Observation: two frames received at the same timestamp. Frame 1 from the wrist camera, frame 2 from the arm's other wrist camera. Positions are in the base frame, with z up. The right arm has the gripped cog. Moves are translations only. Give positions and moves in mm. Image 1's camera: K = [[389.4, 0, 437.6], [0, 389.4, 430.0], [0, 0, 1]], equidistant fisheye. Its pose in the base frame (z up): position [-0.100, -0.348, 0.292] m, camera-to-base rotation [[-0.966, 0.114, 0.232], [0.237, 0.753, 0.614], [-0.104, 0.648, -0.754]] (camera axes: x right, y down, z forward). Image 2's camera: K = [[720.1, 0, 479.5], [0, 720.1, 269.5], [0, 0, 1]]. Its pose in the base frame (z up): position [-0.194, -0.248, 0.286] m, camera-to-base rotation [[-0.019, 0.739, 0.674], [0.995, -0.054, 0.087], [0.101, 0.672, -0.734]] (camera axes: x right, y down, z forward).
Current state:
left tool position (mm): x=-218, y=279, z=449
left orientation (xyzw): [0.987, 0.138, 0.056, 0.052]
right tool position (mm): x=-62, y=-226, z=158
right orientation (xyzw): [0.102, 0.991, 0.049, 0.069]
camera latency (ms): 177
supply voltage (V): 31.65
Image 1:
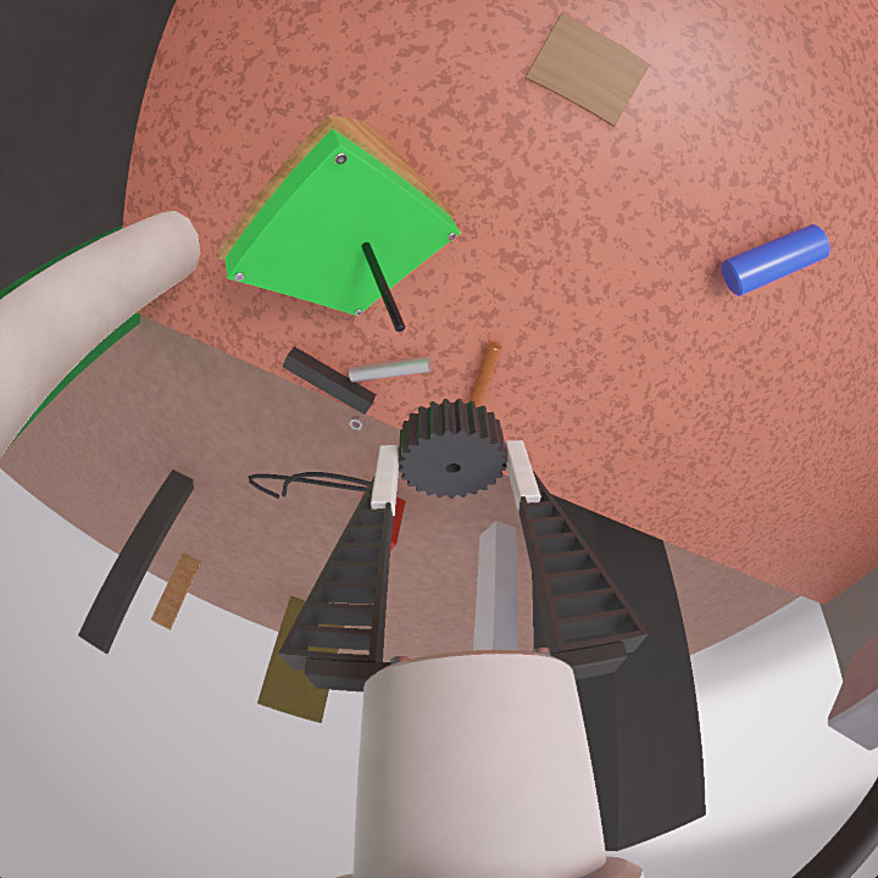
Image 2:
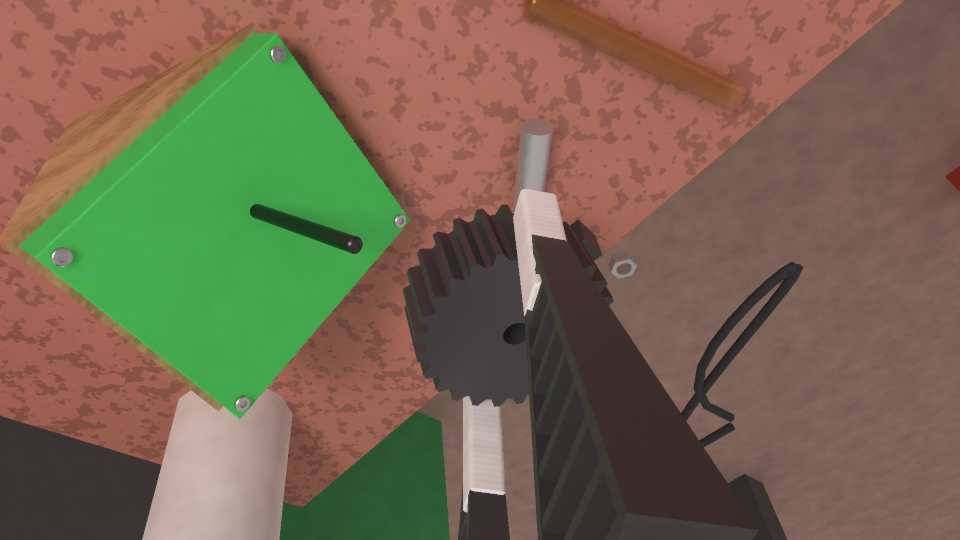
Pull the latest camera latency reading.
177 ms
